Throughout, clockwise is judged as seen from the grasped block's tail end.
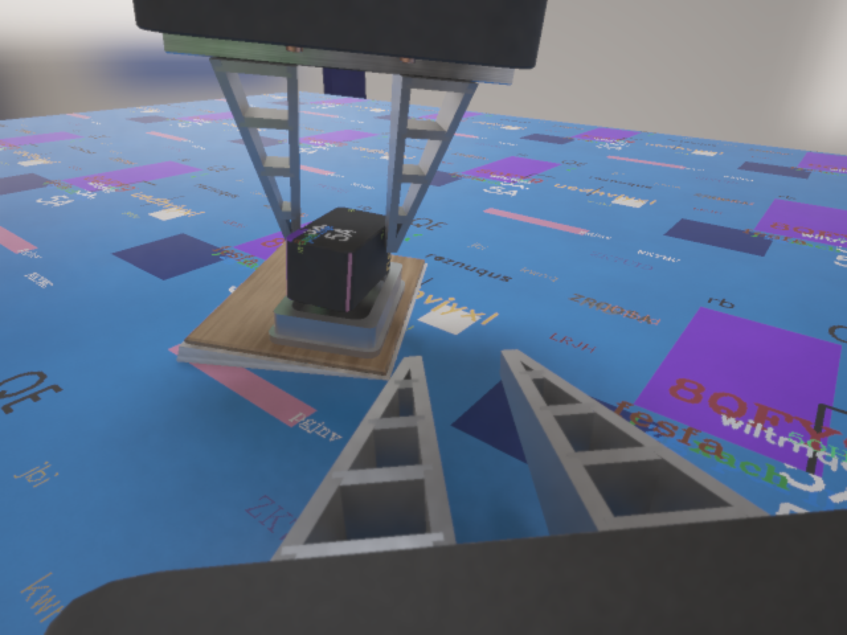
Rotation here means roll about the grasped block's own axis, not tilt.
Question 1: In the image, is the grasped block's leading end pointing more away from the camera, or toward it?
away
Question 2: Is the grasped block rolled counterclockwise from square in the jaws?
no
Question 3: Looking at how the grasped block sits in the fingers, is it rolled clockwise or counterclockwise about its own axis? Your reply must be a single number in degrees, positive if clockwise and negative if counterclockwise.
26
